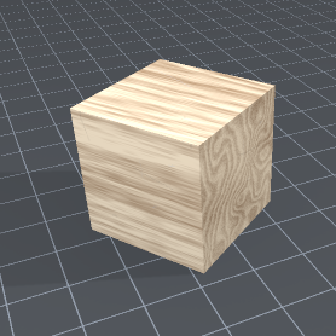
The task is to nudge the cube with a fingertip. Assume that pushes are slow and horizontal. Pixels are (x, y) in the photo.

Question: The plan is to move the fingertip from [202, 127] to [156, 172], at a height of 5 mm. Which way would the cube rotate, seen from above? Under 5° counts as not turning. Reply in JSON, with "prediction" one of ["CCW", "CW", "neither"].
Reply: {"prediction": "CCW"}
